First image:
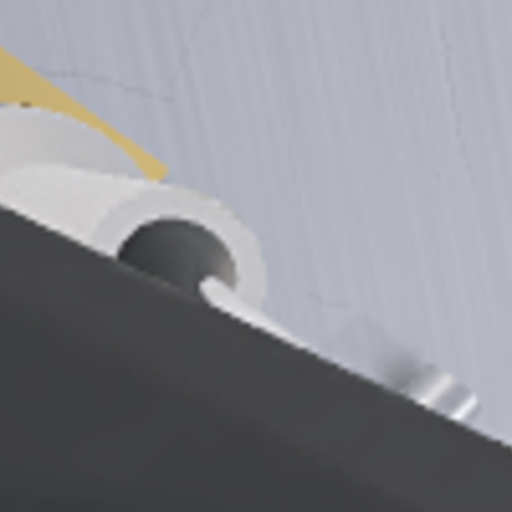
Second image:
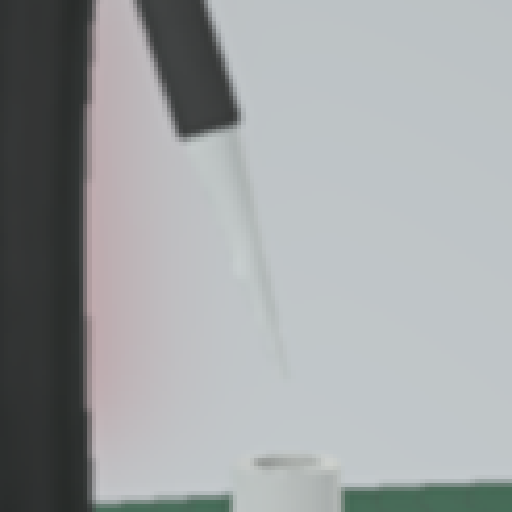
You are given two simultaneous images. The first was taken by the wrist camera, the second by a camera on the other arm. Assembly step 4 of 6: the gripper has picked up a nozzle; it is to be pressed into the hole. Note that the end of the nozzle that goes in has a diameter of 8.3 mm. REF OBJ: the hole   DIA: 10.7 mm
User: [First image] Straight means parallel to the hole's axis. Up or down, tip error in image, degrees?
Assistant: Up 14°

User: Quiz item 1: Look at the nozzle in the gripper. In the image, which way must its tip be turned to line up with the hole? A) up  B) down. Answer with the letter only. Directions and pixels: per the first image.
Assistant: B

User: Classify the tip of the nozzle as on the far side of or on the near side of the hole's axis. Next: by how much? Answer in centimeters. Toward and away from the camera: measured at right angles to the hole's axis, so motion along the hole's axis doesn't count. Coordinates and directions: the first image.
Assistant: near side, 0.09 cm

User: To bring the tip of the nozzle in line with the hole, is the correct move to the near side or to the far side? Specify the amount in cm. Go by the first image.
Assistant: far side, 0.09 cm

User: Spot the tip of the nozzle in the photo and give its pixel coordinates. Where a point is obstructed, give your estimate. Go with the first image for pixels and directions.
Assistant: [210, 286]

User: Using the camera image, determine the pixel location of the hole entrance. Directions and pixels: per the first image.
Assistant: [176, 276]

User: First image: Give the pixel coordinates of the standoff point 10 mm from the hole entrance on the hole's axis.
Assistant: [212, 285]

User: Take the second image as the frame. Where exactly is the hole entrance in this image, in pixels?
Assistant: [286, 461]

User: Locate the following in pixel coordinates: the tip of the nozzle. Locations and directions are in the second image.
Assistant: [284, 380]

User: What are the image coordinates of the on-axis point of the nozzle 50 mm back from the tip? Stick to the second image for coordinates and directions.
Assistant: [187, 56]

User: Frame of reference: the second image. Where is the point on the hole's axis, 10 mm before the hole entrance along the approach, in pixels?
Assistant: [284, 395]

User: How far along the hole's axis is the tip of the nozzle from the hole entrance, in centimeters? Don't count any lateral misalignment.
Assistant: 1.23 cm

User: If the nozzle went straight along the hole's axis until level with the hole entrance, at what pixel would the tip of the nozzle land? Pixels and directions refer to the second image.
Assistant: [286, 460]

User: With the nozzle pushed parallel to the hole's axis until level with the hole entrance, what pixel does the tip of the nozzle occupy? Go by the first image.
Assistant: [166, 274]

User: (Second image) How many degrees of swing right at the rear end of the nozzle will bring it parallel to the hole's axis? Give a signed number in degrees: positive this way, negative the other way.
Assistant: 14

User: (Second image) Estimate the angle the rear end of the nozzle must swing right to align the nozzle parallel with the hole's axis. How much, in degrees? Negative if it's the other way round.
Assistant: 14
